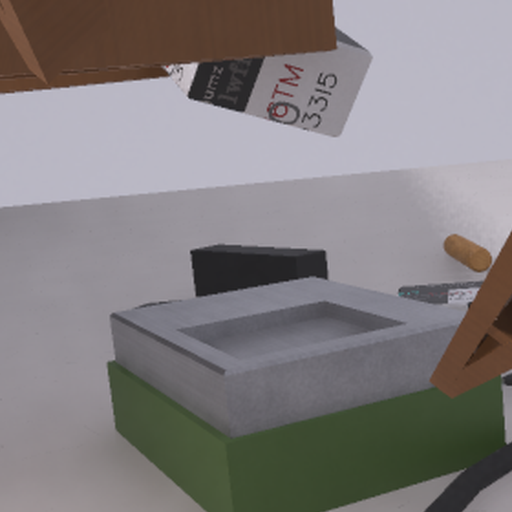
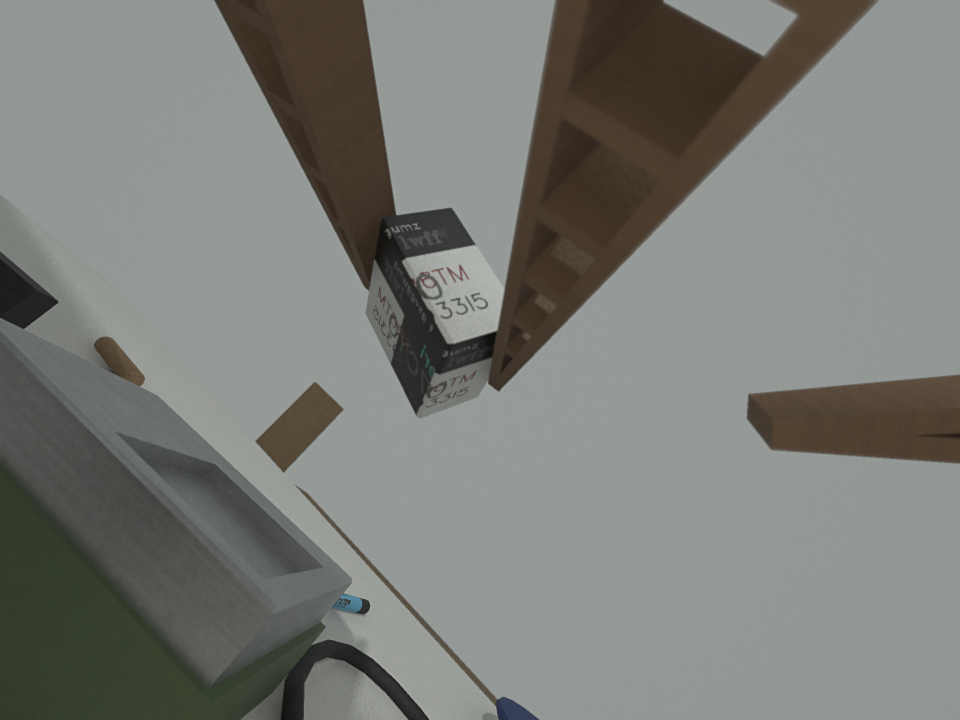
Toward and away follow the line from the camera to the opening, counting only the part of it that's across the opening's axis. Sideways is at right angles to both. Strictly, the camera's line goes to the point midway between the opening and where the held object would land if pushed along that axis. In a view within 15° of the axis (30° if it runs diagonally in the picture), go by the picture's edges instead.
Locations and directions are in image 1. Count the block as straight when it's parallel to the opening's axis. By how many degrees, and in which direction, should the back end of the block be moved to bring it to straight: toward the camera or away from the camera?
16°, away from the camera
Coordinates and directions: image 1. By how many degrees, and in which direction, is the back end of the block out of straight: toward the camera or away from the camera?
16°, toward the camera
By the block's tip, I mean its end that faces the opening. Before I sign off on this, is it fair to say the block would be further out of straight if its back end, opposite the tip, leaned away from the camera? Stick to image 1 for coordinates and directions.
No
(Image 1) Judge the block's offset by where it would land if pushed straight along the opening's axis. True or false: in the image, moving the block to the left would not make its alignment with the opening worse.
False
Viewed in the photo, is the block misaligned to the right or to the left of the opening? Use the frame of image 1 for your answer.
Left
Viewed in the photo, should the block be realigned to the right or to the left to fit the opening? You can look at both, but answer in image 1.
Right
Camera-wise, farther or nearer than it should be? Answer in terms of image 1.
Nearer
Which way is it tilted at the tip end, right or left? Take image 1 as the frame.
left
